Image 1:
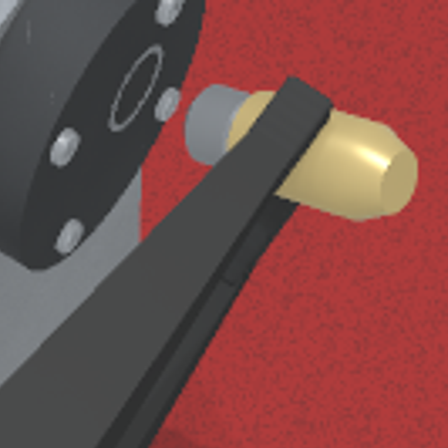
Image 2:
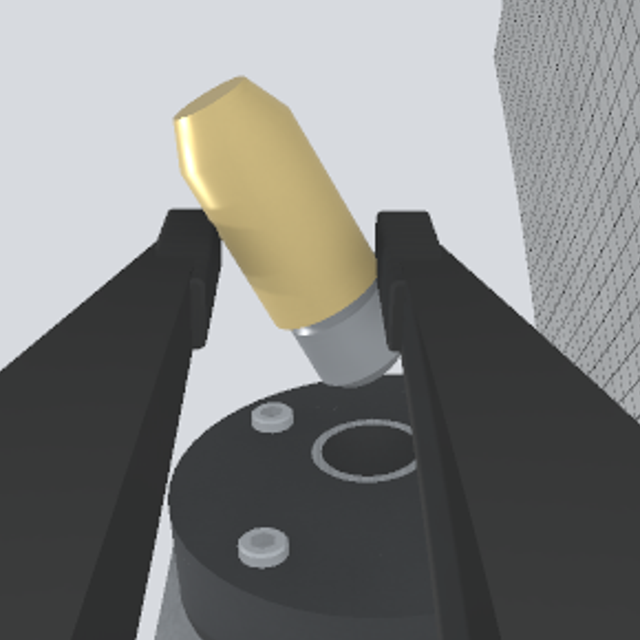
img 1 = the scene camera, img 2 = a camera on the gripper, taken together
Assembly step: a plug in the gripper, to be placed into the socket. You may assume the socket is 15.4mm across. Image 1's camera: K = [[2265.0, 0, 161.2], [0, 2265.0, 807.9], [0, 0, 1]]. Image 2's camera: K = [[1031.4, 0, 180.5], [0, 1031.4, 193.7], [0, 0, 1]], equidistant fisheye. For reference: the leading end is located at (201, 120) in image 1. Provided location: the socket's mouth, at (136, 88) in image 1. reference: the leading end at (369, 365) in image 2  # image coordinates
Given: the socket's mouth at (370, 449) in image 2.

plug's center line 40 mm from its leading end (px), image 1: (365, 171)
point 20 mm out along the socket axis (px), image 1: (221, 140)
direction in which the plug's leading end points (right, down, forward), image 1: [-0.75, -0.40, 0.53]
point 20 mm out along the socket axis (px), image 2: (366, 335)
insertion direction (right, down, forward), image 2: [0.10, 0.95, 0.30]
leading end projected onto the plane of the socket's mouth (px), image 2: (372, 444)
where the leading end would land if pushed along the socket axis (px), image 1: (140, 84)

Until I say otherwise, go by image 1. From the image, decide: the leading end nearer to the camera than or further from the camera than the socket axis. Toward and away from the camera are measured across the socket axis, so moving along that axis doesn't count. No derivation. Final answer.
further

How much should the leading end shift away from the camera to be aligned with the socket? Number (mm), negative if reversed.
-1

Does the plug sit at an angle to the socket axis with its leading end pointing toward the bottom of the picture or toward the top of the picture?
down

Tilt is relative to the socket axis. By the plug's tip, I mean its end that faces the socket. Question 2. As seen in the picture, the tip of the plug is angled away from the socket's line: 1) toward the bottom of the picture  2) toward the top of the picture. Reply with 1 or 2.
1

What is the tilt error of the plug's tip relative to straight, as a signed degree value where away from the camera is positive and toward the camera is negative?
+23°
